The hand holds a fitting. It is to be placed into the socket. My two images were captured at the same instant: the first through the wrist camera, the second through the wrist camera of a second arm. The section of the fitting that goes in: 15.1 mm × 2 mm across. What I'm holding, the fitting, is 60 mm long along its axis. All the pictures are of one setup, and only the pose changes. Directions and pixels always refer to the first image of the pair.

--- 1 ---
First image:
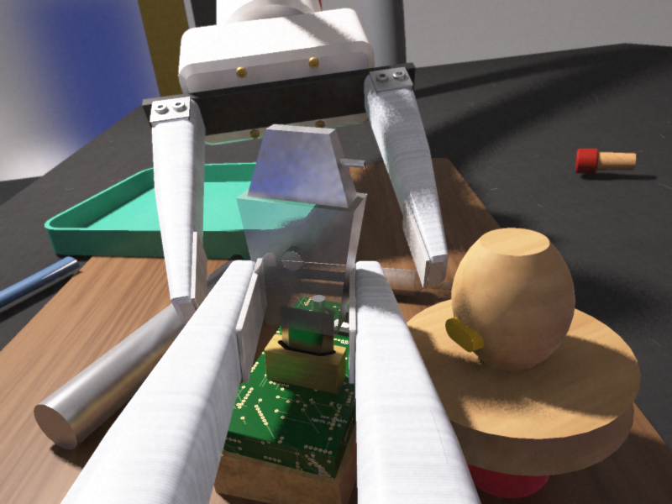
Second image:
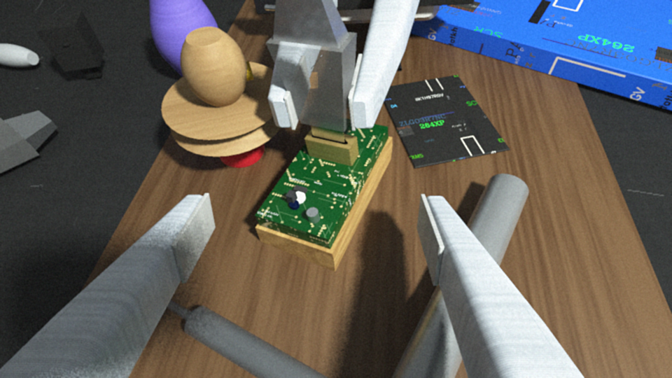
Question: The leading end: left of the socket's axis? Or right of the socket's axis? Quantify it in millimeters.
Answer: right, 0.3 mm
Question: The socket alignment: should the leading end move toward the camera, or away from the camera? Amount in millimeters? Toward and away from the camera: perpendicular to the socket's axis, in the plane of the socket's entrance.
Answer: away, 0.1 mm
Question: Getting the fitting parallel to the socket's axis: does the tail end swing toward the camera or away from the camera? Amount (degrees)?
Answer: 0 degrees
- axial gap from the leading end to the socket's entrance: 0.2 mm

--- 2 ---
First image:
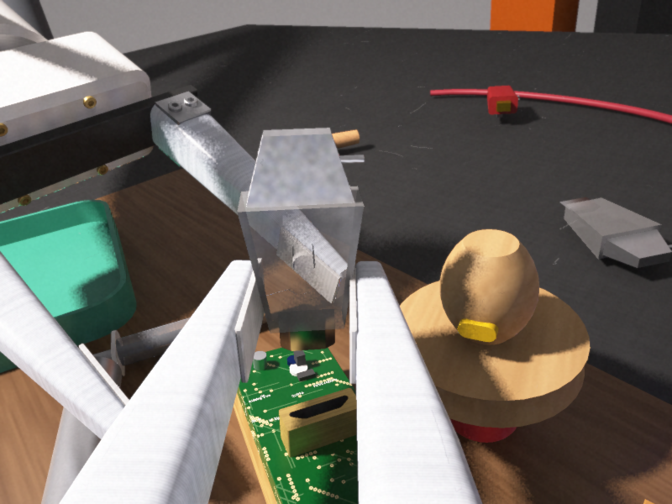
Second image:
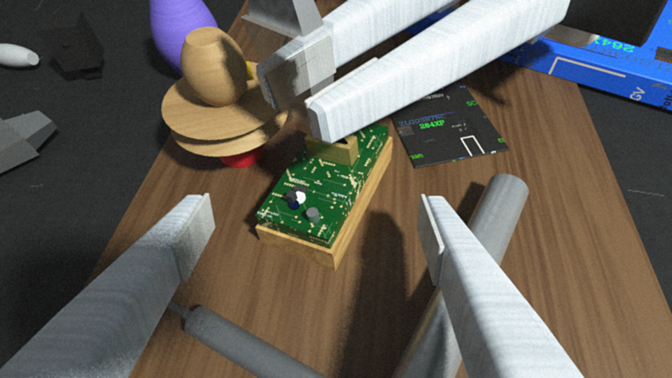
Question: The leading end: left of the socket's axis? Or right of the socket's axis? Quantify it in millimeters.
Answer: left, 2.8 mm
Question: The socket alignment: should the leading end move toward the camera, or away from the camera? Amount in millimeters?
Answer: toward, 11.0 mm
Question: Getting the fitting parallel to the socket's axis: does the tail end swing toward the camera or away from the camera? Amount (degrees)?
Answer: 0 degrees
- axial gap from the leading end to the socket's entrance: 11.7 mm

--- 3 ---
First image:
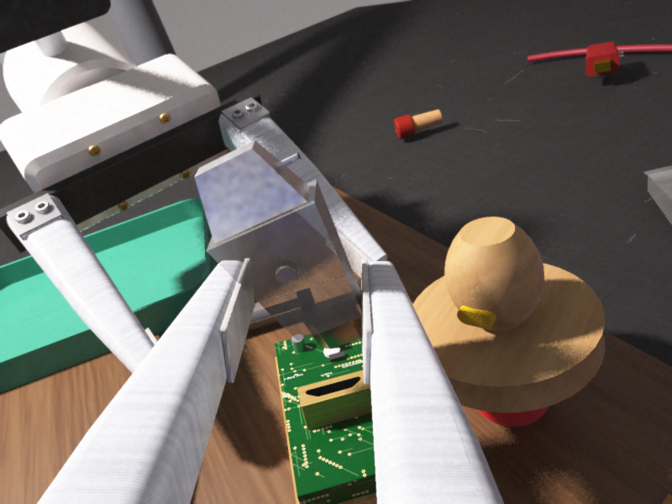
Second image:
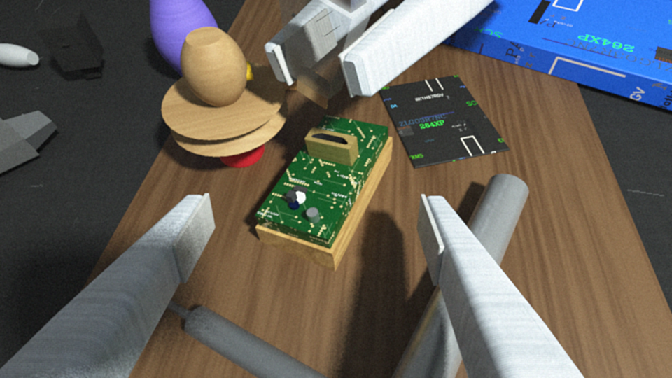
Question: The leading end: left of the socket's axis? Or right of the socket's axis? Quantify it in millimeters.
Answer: right, 6.0 mm
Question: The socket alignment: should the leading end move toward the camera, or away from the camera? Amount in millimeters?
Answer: away, 1.7 mm
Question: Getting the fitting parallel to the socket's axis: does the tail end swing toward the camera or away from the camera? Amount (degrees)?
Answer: 0 degrees
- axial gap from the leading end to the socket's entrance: 17.5 mm
